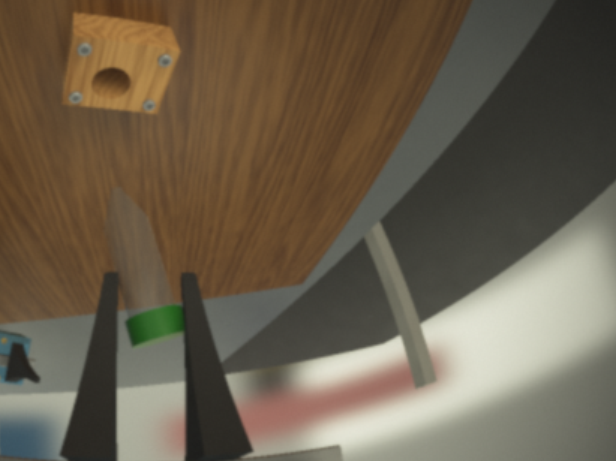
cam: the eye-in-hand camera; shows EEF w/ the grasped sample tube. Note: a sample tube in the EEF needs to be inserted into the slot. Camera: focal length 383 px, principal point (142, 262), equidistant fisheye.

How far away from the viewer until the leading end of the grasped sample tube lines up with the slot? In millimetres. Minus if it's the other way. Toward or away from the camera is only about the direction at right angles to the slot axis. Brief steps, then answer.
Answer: Tip at (115, 189), slot at (111, 83)
Gap along the axis ≈ 65.5 mm
Pushed straight in, it lands at (104, 75)
Its miss has a component of 8.6 px toward the viewer
Scale that way ≈ 1.82 px/mm
Offset = 8.6 / 1.82 = 4.7 mm
Answer: 4.7

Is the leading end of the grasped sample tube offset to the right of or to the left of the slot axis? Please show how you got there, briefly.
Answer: Tip at (115, 189), slot at (111, 83)
Gap along the axis ≈ 65.5 mm
Pushed straight in, it lands at (104, 75)
Its miss has a component of 6.1 px to the left
Scale that way ≈ 2.3 px/mm
Offset = 6.1 / 2.3 = 2.7 mm
Answer: Left

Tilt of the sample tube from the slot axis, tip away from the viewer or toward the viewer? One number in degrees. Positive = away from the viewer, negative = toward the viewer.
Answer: -10
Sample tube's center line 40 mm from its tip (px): (151, 309)
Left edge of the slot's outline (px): (91, 85)
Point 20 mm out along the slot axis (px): (114, 111)
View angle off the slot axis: 35°
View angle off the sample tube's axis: 62°
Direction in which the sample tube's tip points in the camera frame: [-0.28, -0.92, 0.29]
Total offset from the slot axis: 5.4 mm
